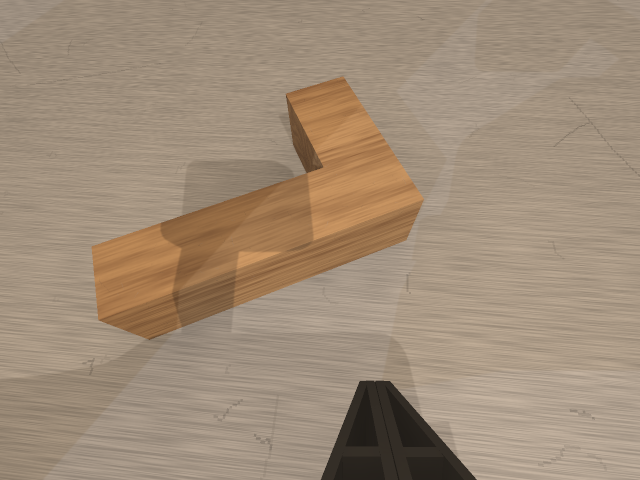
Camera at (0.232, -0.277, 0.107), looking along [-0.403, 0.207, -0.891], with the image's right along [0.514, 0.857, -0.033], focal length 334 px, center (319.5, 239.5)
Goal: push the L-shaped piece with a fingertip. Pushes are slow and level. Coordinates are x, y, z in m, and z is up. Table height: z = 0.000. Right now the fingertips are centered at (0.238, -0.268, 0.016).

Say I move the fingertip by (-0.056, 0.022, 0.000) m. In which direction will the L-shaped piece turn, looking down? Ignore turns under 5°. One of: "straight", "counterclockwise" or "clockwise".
counterclockwise
